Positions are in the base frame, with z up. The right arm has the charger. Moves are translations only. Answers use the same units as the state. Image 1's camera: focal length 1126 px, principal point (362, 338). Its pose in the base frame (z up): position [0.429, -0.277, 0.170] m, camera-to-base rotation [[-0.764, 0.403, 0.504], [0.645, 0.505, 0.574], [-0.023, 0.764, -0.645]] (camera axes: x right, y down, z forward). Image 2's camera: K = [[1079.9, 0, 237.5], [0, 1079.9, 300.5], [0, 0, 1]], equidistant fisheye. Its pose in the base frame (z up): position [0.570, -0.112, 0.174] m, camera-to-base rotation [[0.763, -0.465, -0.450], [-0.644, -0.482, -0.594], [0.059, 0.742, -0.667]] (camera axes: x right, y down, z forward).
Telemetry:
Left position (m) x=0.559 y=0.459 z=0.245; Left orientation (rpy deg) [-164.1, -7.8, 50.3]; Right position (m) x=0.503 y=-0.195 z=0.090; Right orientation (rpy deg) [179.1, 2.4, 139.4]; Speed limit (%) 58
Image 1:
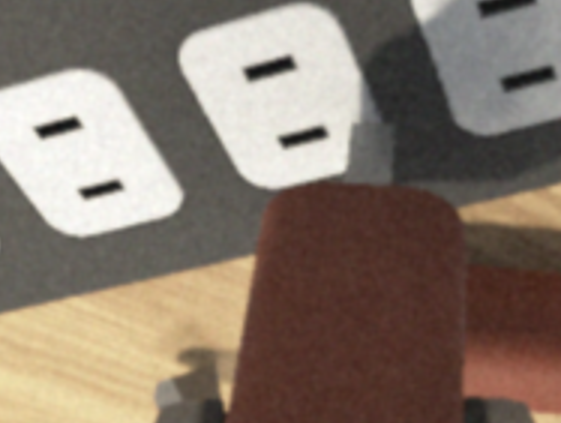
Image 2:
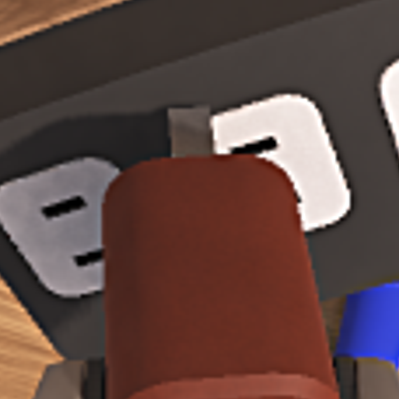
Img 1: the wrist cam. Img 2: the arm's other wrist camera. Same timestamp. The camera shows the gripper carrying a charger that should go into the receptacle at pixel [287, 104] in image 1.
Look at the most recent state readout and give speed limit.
58%
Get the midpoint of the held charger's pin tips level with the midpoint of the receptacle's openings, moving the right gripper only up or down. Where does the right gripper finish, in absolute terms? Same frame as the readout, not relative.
x=0.503 y=-0.195 z=0.089
